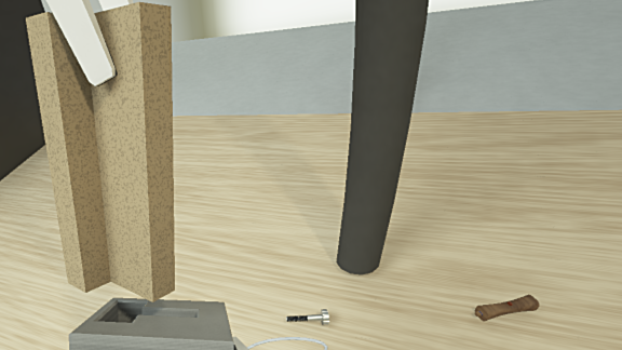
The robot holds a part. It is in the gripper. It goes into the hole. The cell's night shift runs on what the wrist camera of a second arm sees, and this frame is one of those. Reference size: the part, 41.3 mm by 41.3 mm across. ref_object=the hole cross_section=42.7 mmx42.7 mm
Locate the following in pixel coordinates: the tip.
(131, 281)
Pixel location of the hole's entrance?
(152, 311)
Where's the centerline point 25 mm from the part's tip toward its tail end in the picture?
(127, 229)
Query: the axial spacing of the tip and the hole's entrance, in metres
0.0153
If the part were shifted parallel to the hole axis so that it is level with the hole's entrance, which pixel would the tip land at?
(131, 313)
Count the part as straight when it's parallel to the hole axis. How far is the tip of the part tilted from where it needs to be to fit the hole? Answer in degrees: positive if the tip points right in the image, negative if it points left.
+3°
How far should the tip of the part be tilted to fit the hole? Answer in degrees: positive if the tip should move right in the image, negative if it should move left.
-3°
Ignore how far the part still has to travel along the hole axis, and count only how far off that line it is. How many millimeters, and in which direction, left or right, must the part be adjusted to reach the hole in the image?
9.6 mm, right
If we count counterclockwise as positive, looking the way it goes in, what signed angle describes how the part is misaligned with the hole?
-38°
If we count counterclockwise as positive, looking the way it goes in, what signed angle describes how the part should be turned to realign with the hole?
38°
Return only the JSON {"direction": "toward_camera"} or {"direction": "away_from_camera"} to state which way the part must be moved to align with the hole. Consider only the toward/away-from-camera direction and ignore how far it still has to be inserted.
{"direction": "away_from_camera"}
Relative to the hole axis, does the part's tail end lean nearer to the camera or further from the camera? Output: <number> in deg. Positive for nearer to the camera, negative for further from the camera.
18
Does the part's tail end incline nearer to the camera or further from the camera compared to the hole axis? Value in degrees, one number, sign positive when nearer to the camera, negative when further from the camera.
18
